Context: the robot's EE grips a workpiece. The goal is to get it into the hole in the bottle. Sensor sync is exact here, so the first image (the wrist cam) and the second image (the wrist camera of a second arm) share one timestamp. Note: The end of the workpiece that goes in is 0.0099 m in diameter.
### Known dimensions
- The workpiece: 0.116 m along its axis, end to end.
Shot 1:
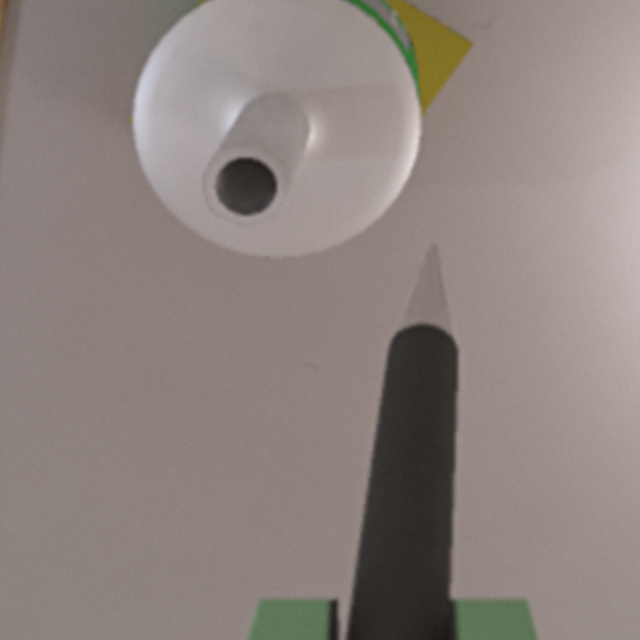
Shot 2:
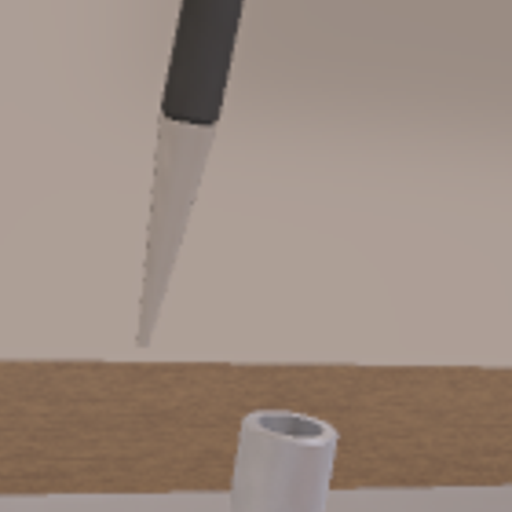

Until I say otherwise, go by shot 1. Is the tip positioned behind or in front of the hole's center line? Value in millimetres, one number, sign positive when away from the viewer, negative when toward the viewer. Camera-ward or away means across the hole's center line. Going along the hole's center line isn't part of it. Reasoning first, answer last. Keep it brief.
Shot 1: tip at (433, 248), hole at (246, 186)
Shot 2: tip at (142, 346), hole at (290, 425)
Let g be the gap along the axis, d the offset away from shot 1's camera, and s the offset to the right in shot 1
s ≈ 33.8 mm
In shot 1 it looks -3.5 mm out along the axis: 0.32 g + 0.91 d - 0.25 s = -3.5
In shot 2 it looks 9.3 mm out along the axis: 0.96 g + 0.25 d + 0.14 s = 9.3
Solving: g = 3.7 mm, d = 4.1 mm
Answer: 4.1
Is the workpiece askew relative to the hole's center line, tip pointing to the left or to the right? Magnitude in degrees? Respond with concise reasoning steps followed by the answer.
Tip at (433, 248)
50 mm back along its center line: (420, 386)
If it were straight, that would be at (439, 377)
The difference has a component of 16.8 px to the left
At about 7.43 px/mm, that's 16.8 / 7.43 = 2.3 mm
Its tail end leans asin(2.3 / 50) = 3° that way, so its tip points to the right
Answer: 3° right
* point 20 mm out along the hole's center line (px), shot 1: (229, 223)
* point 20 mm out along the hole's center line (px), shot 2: (310, 305)
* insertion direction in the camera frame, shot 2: [-0.14, 0.95, 0.27]
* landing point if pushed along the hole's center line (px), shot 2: (139, 366)
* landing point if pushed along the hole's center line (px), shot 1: (432, 241)
